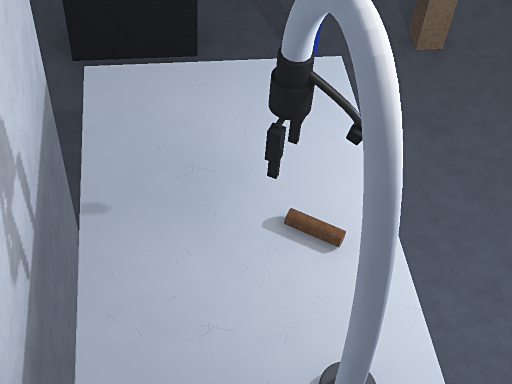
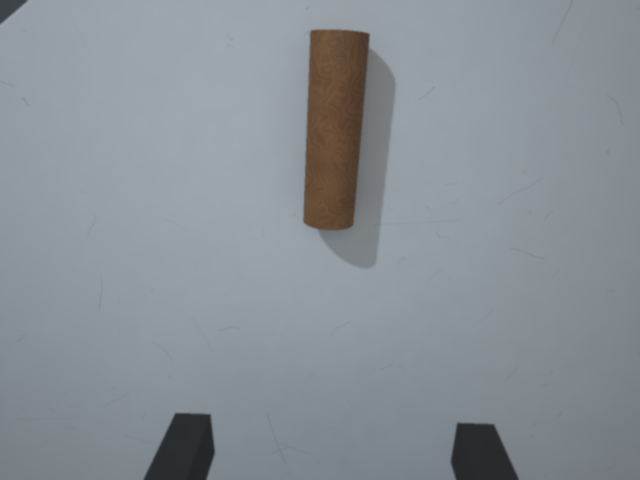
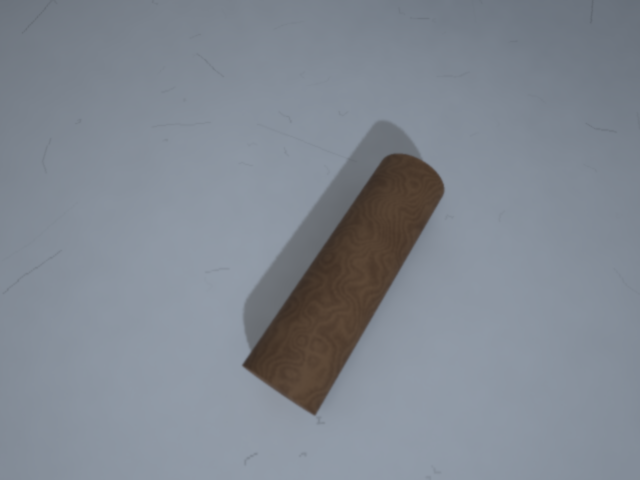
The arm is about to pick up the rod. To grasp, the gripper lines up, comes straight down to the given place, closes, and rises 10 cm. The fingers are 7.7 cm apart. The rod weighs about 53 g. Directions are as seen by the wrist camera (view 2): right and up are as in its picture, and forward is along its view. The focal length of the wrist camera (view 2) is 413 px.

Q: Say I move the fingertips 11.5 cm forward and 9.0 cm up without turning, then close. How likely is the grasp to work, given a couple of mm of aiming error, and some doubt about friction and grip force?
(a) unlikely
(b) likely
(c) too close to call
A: c

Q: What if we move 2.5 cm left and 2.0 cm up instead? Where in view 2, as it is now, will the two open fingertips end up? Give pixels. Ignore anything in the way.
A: [138, 367] and [374, 375]

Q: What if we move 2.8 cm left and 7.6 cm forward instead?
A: [196, 360] and [348, 365]
